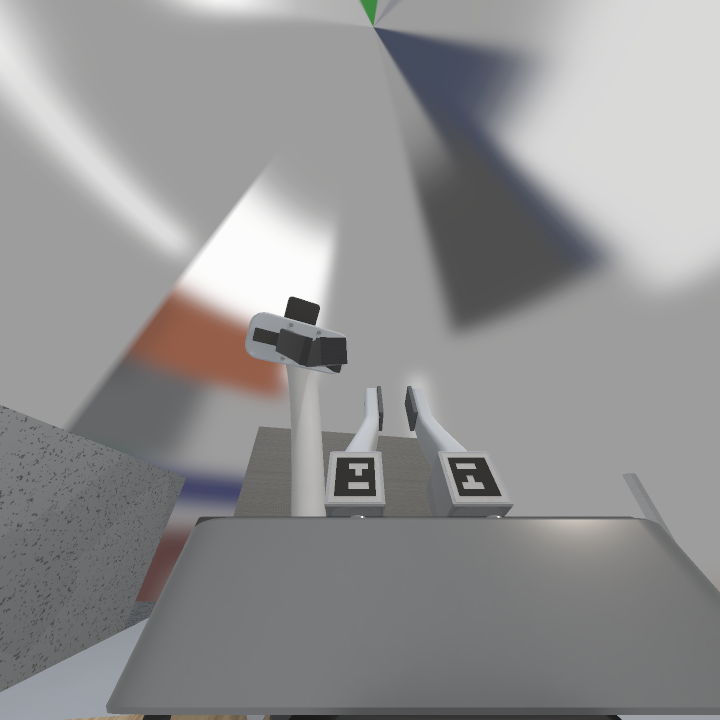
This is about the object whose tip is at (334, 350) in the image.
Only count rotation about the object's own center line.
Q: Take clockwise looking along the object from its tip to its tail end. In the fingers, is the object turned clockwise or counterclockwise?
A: Counterclockwise

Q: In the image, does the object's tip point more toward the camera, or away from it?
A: Toward

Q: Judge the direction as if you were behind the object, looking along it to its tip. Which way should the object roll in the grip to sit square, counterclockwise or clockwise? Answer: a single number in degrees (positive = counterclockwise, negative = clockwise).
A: +14
